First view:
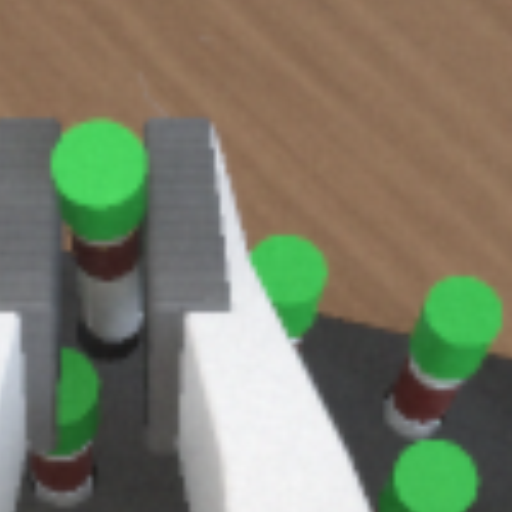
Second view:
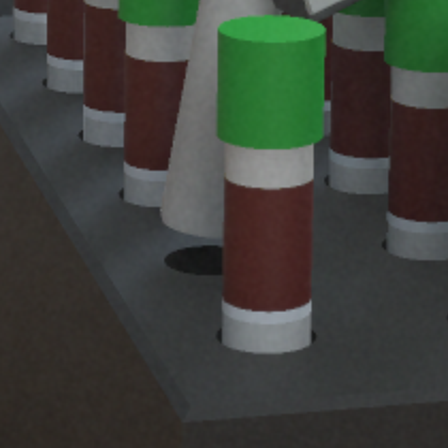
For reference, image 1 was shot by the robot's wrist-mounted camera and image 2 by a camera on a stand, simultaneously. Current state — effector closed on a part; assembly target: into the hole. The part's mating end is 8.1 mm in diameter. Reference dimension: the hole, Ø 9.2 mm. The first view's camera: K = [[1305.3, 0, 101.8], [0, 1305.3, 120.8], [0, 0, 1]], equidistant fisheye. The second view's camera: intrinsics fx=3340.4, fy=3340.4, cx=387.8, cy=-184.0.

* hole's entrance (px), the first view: (108, 332)
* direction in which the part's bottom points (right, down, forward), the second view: [-0.19, 0.97, 0.12]
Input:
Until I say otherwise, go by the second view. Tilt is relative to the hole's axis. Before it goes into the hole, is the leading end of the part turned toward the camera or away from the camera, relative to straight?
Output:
toward
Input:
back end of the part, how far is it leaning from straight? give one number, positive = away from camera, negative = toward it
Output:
+3.1°
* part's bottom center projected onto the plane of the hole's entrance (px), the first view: (113, 326)
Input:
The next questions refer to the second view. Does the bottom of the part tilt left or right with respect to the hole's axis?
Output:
left
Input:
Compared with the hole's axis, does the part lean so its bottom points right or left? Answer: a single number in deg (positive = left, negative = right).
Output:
9.7
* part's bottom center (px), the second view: (199, 226)
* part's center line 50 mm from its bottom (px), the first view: (99, 170)
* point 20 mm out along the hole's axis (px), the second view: (214, 63)
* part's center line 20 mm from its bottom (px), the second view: (236, 29)
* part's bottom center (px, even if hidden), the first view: (113, 315)
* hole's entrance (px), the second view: (211, 260)
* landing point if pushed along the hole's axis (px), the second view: (198, 260)
